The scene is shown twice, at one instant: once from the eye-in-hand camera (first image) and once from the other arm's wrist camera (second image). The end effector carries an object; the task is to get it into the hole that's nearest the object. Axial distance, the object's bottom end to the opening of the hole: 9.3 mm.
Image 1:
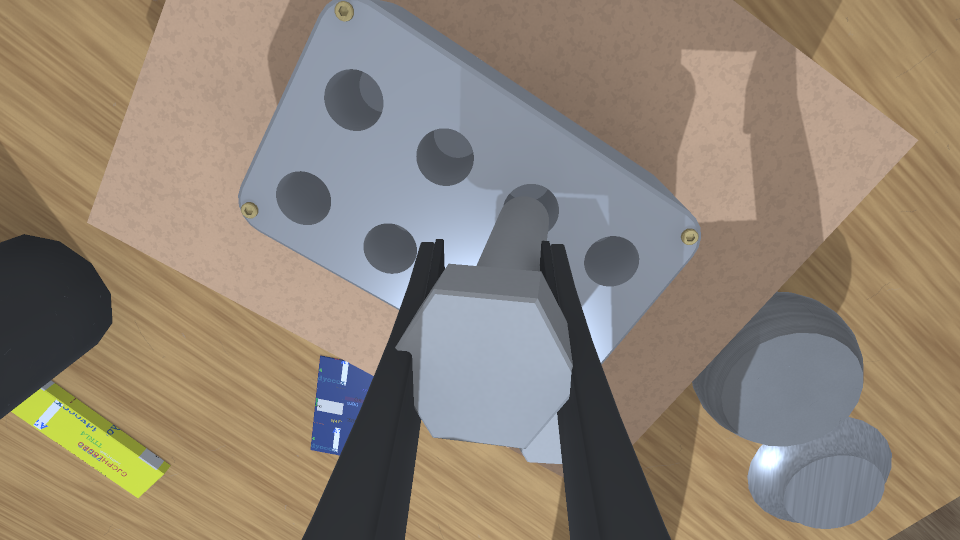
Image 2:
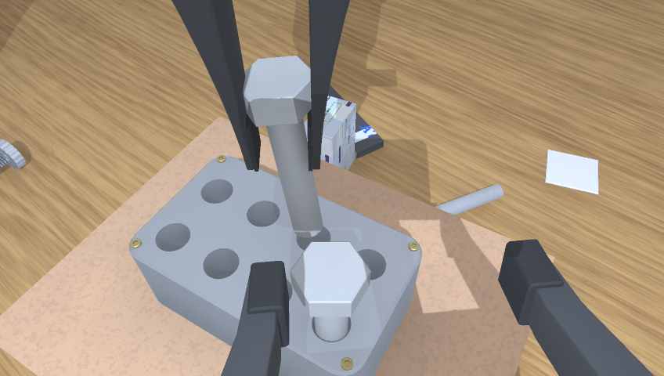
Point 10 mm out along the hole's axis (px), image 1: (531, 222)
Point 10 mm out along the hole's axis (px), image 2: (312, 224)

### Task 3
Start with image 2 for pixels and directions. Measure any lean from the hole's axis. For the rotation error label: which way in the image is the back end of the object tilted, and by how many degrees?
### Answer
Left, 5°

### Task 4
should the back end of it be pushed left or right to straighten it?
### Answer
right
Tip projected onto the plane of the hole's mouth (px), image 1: (523, 210)
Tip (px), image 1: (523, 220)
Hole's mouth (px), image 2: (313, 237)
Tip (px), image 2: (307, 225)
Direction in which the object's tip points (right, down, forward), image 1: [0.14, -0.35, 0.93]
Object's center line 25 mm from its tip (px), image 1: (515, 251)

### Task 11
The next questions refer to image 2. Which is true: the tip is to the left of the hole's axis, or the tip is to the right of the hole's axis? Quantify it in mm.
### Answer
2.1 mm left

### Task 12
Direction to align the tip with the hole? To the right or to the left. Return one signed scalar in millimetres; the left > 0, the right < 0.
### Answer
-2.1
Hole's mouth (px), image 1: (530, 211)
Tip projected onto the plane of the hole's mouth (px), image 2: (308, 237)

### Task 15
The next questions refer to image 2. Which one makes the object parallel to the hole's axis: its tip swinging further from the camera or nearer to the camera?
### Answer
Further

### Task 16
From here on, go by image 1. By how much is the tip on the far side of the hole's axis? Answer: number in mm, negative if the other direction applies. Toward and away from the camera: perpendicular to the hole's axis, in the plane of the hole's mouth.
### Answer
-0.4

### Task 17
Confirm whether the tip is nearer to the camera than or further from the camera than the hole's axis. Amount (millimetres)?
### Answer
0.4 mm nearer
